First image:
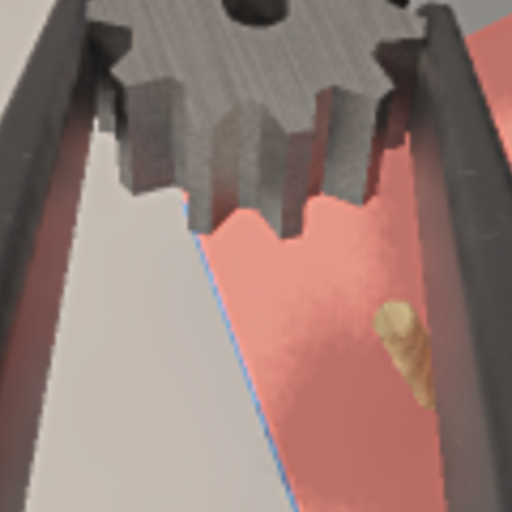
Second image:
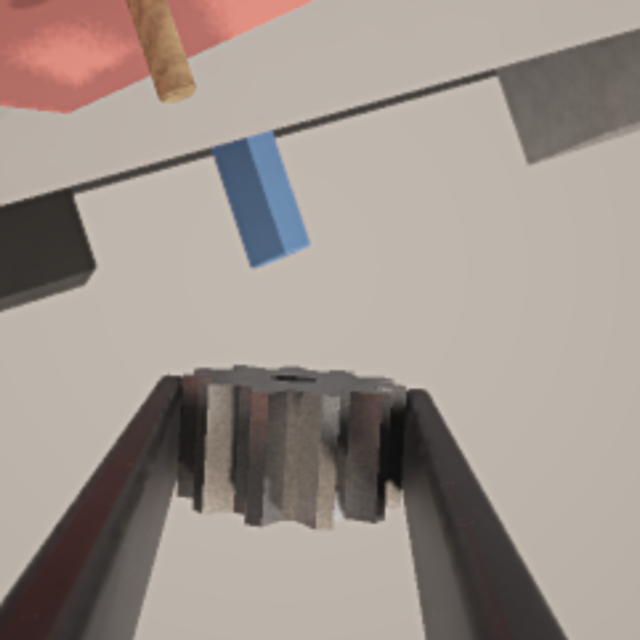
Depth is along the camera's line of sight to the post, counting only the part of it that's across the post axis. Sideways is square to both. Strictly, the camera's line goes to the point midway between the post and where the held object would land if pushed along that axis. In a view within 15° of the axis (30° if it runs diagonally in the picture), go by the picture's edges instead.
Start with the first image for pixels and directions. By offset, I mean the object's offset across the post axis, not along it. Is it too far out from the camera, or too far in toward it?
Too far out from the camera, 1.9 mm.
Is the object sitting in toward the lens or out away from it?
out
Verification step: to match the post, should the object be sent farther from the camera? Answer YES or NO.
NO
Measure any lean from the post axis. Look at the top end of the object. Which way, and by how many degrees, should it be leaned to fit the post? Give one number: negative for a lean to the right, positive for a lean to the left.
+19.9°
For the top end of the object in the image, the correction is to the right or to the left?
left
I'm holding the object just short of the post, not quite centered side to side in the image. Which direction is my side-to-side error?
Leftward.
